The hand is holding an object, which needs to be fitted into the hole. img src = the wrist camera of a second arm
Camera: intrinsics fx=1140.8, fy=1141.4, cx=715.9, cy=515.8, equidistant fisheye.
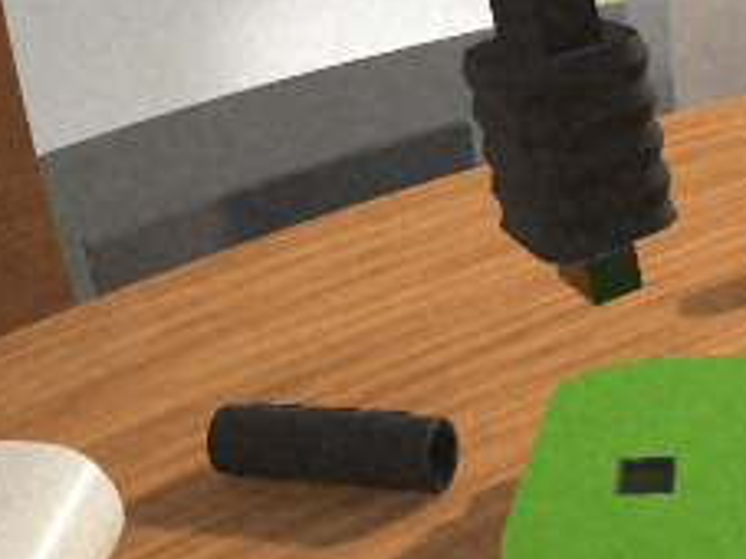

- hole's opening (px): [645, 475]
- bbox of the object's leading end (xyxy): [561, 262, 641, 306]
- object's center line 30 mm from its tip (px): [553, 64]
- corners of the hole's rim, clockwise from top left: [622, 460], [671, 458], [669, 491], [617, 493]
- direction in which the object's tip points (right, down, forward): [0.14, 0.77, 0.63]
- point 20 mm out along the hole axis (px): [634, 339]
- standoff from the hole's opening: 28.9 mm
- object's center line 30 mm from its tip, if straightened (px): [582, 52]
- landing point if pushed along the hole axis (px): [618, 485]
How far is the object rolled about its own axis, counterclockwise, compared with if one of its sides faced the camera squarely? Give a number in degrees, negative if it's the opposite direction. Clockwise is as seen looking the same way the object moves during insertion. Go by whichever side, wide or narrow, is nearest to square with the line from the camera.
20.0
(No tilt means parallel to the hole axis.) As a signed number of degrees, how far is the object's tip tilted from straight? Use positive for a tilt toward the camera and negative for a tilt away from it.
-12.2°
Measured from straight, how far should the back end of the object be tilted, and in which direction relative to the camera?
12.2°, away from the camera
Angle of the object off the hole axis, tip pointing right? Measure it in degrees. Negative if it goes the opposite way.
6.6
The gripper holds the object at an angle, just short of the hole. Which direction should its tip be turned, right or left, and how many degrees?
Left, 6.6 degrees
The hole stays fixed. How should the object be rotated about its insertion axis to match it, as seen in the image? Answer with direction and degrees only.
clockwise 28.6 degrees
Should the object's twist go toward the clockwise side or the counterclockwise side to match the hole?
clockwise
